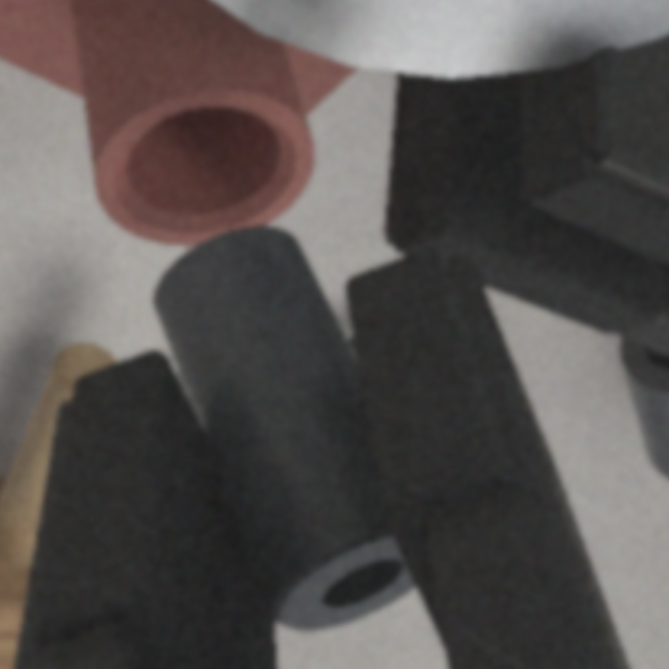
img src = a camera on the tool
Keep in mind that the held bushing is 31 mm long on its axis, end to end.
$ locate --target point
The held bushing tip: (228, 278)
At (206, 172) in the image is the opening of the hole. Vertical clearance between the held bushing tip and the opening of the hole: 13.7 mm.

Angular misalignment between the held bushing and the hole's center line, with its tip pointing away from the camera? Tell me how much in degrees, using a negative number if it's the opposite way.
-6
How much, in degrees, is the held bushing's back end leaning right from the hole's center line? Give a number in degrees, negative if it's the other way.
+10
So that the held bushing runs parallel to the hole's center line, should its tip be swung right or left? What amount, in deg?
Right, 10°
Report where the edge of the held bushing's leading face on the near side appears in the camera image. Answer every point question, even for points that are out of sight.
(220, 233)
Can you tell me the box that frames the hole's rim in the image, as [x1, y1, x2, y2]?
[127, 116, 282, 224]
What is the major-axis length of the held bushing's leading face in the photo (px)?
160 px
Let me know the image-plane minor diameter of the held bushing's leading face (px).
85 px
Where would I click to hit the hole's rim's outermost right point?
(282, 155)
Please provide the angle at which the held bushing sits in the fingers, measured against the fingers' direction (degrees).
33°
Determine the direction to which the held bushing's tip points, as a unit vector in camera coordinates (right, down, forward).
[-0.34, -0.65, 0.68]
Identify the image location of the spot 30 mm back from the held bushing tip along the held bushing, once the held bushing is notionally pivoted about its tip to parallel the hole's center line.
(290, 576)
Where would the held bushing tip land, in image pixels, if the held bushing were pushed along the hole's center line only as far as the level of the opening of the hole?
(206, 172)
